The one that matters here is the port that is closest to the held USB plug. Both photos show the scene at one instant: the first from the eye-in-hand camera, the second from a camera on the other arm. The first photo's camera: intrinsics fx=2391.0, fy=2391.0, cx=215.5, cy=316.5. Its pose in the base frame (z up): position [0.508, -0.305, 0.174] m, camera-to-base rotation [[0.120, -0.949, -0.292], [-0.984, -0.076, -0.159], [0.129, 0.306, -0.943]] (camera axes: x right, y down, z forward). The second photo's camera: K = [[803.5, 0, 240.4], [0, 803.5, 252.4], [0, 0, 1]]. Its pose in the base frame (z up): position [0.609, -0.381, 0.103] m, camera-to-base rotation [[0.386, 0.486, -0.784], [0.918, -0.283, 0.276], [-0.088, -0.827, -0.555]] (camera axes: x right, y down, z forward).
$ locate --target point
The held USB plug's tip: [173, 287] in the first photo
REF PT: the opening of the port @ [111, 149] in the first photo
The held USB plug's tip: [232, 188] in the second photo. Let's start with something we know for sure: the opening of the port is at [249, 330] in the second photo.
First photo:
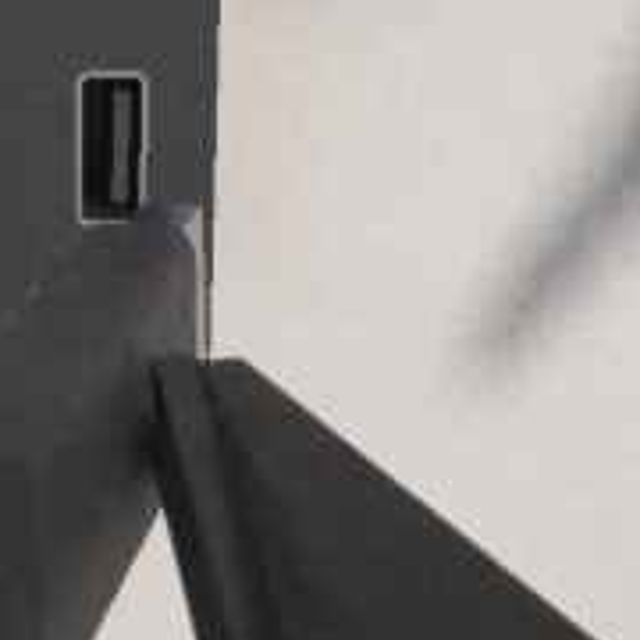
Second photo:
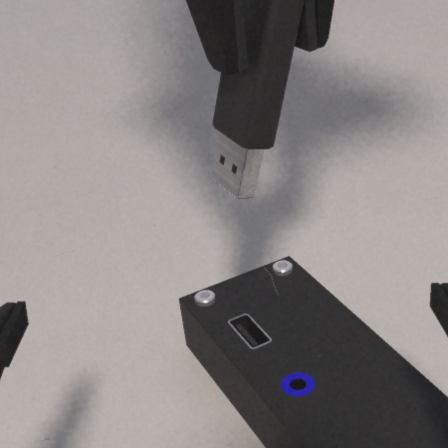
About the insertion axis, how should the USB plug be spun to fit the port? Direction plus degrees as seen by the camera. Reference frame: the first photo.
CW 3°

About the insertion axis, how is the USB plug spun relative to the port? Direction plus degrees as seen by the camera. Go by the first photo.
CCW 3°

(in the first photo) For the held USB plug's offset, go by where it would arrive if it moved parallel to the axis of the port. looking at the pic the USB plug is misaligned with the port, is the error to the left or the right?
to the right

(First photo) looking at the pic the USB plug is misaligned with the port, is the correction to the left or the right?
to the left

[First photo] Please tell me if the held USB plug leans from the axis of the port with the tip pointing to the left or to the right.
Right

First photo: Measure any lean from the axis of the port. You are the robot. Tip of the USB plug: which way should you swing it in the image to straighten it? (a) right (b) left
b

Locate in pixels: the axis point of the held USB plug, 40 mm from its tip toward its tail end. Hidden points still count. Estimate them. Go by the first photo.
[34, 496]

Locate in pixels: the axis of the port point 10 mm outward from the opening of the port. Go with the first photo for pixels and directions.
[122, 178]

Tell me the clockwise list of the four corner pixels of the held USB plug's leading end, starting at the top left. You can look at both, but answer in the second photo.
[210, 177], [227, 177], [254, 198], [237, 199]

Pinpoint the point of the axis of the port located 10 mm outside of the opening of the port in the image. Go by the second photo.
[246, 299]

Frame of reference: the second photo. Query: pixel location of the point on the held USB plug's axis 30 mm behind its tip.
[257, 54]

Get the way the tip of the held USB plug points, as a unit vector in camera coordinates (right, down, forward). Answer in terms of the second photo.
[-0.18, 0.89, 0.43]

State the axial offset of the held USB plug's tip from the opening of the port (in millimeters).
41.8 mm

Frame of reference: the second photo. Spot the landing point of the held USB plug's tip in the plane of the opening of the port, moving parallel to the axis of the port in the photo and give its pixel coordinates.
[248, 332]

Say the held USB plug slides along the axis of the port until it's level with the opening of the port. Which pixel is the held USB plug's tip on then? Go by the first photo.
[118, 144]

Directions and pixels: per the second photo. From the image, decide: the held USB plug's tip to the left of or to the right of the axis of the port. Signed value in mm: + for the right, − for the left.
-0.4
